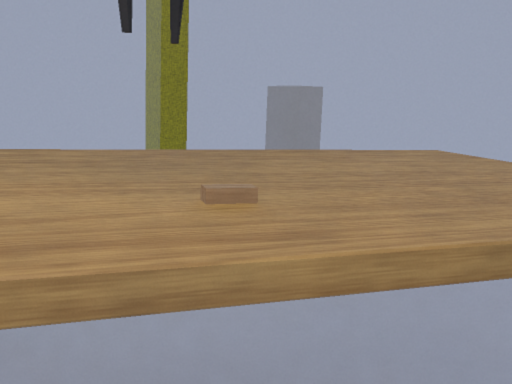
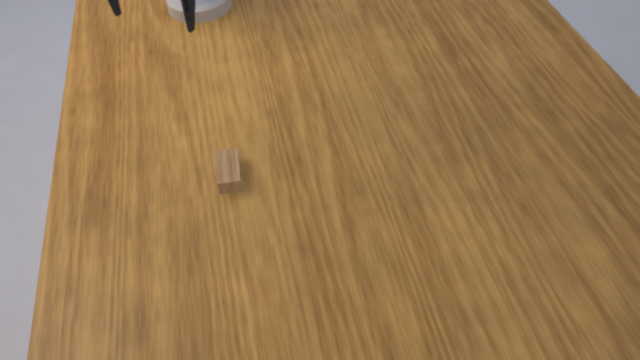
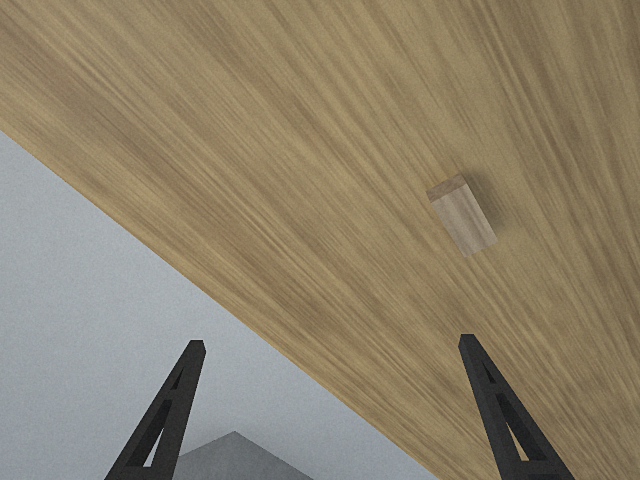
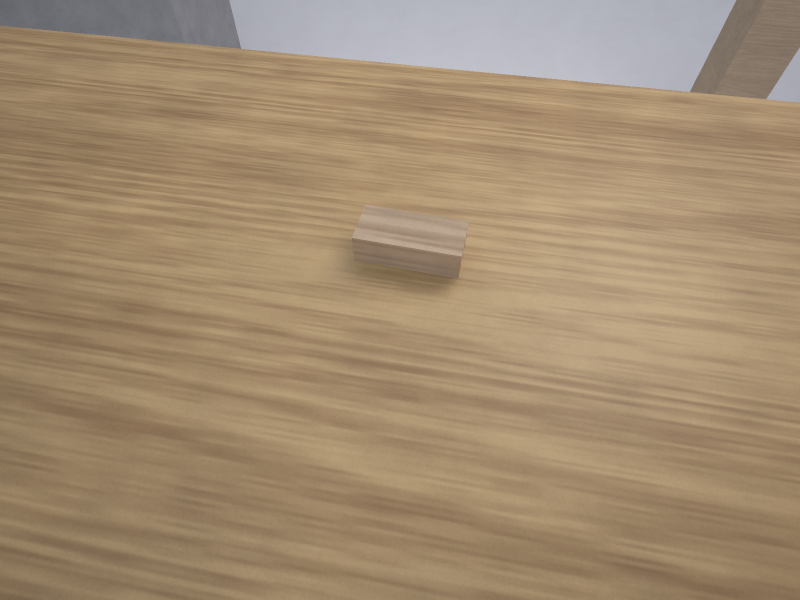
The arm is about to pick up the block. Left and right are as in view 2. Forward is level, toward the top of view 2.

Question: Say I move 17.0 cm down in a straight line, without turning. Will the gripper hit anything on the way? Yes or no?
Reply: Yes
